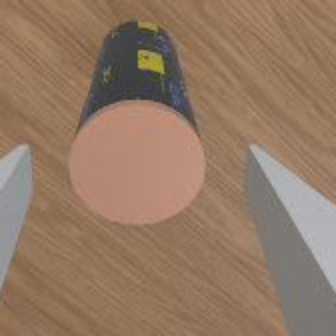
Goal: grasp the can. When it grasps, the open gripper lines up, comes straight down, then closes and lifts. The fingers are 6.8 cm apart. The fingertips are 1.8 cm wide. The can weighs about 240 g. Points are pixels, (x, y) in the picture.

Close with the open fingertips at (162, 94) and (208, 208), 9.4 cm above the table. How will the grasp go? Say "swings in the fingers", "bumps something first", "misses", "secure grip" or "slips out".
bumps something first
